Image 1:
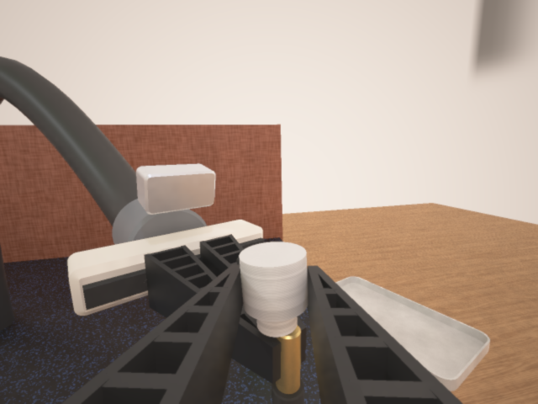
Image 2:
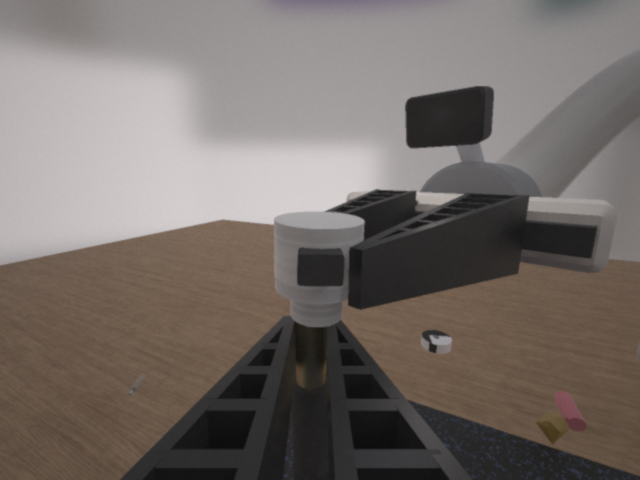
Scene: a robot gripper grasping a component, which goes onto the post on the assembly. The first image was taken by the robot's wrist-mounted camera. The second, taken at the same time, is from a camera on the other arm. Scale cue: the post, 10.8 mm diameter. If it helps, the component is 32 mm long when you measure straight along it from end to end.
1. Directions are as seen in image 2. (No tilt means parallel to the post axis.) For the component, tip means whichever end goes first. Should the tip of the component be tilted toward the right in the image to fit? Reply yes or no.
yes

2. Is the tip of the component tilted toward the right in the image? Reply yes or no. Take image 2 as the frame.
no

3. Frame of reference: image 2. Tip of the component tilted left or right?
Left

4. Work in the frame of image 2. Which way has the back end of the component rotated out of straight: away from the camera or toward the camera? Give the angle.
Toward the camera, 3°

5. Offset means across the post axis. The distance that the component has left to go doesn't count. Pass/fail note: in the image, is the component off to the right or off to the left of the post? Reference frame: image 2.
Off to the right

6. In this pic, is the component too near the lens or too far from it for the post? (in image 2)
Too near

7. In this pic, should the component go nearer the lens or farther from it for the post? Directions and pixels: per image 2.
Farther
